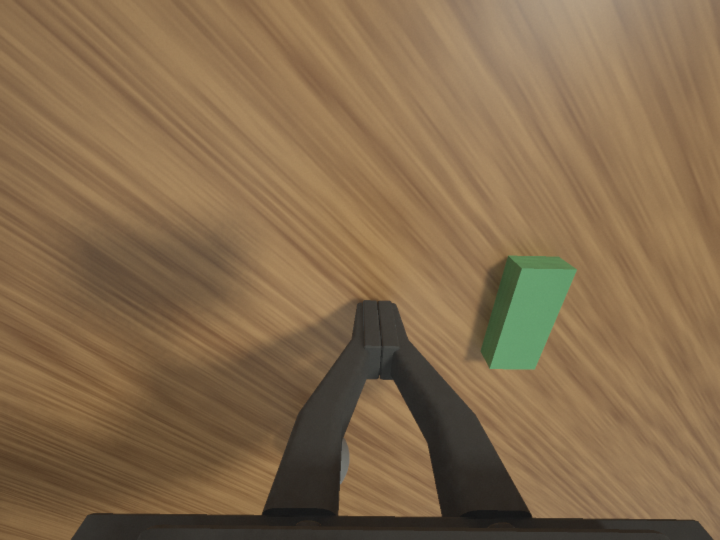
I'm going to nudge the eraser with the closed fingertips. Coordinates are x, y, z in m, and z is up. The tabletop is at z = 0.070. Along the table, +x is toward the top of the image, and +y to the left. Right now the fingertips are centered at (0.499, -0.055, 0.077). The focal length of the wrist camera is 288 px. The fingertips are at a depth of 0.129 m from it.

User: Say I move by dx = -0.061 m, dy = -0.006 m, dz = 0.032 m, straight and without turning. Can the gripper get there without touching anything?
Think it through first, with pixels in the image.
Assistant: Path of the gripper's tip: (376, 315) to (389, 467)
Height above the table: 0.007 m to 0.039 m
Nothing is in the way.
Answer: Yes
